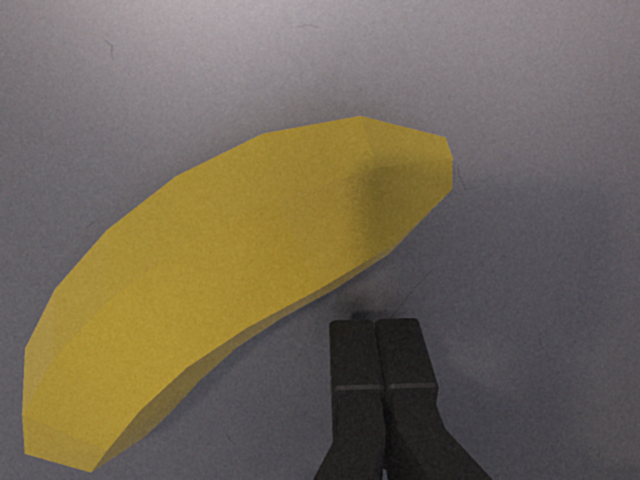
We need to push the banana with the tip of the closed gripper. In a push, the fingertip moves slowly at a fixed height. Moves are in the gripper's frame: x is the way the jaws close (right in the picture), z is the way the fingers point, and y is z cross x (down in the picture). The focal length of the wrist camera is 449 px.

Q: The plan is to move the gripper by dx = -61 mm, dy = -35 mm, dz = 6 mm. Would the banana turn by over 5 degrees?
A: Yes
